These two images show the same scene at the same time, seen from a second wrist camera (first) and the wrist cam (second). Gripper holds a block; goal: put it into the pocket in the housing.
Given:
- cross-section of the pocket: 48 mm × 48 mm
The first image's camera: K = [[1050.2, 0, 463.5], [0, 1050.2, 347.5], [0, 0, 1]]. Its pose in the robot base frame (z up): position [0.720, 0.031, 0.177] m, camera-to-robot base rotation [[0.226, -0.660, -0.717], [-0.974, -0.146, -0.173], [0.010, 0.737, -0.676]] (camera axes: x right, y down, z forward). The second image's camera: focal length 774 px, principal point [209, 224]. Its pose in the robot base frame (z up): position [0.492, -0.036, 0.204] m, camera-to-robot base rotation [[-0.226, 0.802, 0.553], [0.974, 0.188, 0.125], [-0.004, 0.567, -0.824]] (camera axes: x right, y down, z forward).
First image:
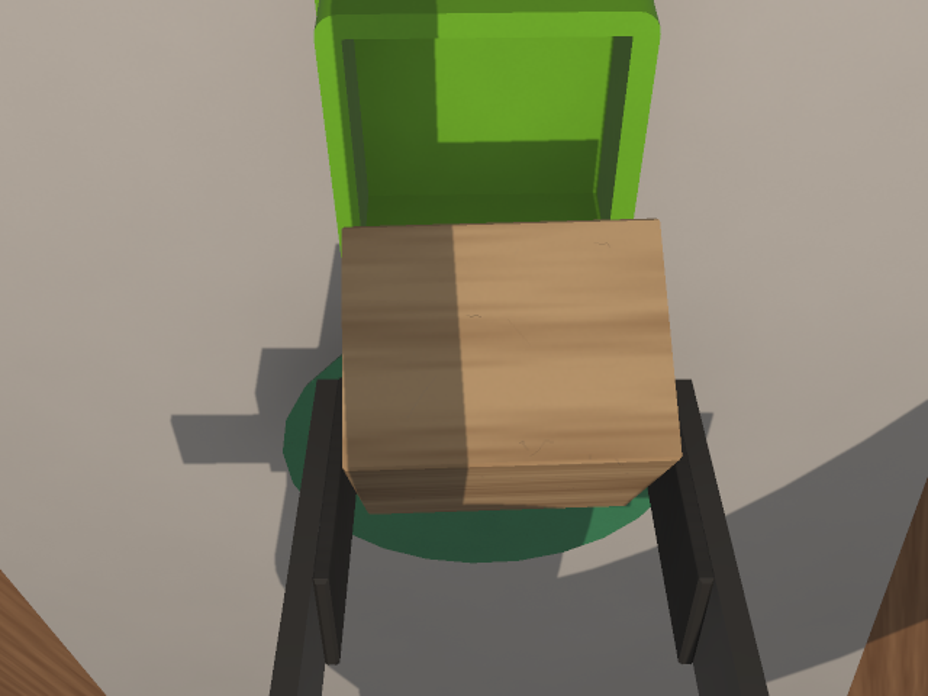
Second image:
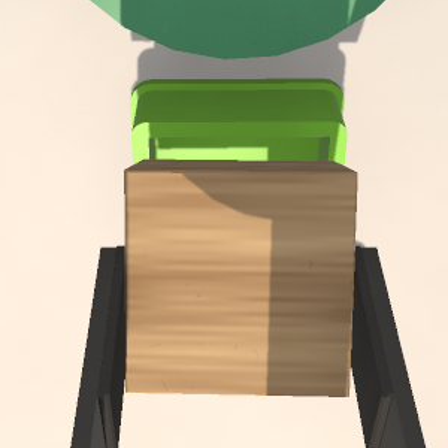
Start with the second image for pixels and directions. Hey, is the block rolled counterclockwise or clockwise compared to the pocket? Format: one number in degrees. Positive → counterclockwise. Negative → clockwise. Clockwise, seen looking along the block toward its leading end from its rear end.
-1

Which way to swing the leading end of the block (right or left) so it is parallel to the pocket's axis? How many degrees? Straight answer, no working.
0 deg

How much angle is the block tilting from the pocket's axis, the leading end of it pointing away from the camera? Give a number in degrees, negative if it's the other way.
26

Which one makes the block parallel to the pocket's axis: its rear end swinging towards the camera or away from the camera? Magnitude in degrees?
away, 26 deg

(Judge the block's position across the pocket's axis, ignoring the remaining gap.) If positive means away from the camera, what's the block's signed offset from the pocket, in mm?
-5.2 mm

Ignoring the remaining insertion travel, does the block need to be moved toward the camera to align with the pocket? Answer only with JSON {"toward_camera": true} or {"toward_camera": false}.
{"toward_camera": false}

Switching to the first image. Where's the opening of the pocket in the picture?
[485, 156]

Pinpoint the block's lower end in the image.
[494, 276]

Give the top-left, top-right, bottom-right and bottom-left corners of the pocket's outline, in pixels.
[341, 39], [633, 36], [606, 253], [363, 255]

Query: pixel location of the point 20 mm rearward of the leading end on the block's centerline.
[499, 392]

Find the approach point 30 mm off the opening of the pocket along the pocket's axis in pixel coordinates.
[490, 270]

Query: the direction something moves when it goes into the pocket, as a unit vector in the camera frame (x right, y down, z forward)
[-0.01, -0.74, 0.68]

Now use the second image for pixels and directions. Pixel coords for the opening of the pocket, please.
[237, 213]

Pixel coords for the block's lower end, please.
[237, 253]

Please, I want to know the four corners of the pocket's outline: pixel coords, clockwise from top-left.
[148, 137], [330, 136], [317, 279], [156, 280]

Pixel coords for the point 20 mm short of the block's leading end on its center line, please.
[238, 269]

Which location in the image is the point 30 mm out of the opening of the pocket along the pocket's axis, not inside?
[241, 279]

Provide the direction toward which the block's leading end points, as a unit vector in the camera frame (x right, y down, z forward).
[0.03, -0.14, 0.99]

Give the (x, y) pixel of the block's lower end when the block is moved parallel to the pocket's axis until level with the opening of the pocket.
[235, 197]

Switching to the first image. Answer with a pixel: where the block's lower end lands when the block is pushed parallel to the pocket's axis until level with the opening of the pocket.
[490, 178]

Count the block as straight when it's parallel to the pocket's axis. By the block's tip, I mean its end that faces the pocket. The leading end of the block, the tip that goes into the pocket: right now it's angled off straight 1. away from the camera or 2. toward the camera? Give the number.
2

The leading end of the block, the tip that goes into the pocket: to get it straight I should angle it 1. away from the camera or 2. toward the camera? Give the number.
1
